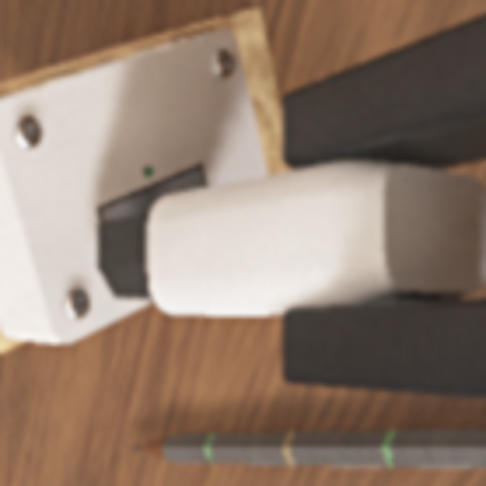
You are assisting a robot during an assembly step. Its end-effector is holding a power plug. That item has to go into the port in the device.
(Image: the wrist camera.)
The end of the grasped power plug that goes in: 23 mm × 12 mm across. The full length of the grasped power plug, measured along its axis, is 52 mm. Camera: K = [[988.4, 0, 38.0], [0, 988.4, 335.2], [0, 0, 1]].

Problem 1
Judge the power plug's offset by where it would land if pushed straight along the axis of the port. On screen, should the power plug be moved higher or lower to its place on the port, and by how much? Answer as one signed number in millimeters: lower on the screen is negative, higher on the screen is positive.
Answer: +6.4 mm

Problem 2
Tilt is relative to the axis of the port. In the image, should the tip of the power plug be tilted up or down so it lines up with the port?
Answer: up

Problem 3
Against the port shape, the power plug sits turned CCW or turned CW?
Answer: CW

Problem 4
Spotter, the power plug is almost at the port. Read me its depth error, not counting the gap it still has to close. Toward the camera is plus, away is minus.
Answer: +5.4 mm
